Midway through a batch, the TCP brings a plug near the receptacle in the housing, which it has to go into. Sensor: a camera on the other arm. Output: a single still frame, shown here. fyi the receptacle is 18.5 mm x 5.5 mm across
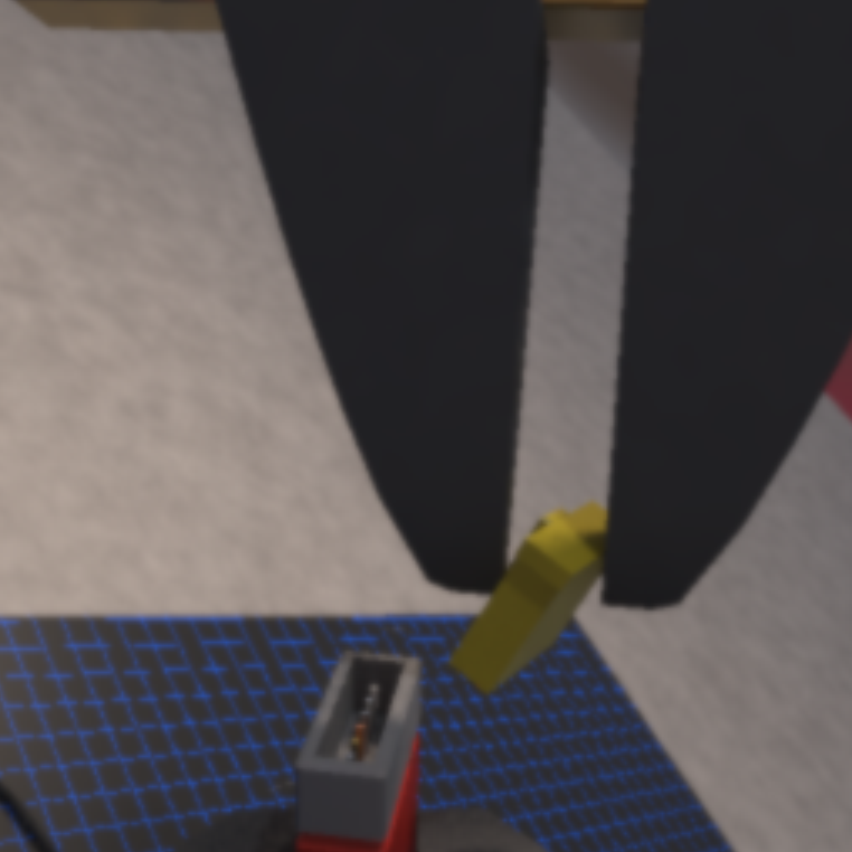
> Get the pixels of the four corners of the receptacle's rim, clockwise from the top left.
(353, 657), (405, 662), (372, 762), (314, 756)
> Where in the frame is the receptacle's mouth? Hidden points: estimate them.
(362, 706)
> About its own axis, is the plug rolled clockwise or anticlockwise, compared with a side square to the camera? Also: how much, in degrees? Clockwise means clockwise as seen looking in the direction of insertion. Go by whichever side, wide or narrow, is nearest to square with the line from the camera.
9 deg clockwise
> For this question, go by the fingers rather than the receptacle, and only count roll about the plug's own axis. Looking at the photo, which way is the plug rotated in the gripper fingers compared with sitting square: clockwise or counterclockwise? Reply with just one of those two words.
clockwise
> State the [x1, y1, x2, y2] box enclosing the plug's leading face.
[446, 616, 551, 697]
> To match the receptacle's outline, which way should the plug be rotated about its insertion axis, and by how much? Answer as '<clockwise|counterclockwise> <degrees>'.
counterclockwise 20
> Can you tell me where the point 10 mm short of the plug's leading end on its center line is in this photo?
(552, 579)
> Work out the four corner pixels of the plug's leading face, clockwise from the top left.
(446, 663), (515, 616), (551, 645), (486, 697)
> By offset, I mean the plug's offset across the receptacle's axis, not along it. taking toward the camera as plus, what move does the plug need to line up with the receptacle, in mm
+6.8 mm
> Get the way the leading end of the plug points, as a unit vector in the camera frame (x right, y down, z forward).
[-0.47, 0.80, 0.38]
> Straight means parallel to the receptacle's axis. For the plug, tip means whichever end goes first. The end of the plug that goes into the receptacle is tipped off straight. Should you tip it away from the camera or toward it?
toward
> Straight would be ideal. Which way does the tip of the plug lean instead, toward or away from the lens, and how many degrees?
Away from the lens, 3°
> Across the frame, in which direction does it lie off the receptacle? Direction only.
right
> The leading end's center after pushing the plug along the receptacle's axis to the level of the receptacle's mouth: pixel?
(500, 676)
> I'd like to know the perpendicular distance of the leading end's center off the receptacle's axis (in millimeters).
15.4
